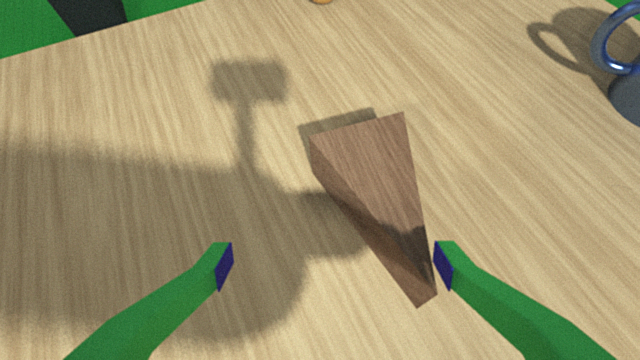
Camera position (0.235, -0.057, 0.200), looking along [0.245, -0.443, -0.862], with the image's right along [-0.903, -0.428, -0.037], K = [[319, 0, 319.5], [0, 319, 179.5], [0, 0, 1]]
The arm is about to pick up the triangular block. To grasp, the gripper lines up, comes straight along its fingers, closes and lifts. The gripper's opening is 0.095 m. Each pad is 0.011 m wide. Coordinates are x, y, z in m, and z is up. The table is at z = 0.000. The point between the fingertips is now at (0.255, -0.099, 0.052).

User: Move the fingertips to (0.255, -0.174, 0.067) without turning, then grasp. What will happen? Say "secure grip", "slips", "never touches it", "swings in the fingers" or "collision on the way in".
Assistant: never touches it

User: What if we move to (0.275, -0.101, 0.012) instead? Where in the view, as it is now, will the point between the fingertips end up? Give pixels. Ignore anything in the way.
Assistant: (303, 255)

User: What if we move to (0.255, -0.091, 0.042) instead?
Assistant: (324, 273)

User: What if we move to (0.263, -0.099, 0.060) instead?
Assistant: (316, 238)

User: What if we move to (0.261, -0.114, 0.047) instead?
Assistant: (332, 224)

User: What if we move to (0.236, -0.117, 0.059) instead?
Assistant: (384, 229)

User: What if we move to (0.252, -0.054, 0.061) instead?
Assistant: (291, 351)
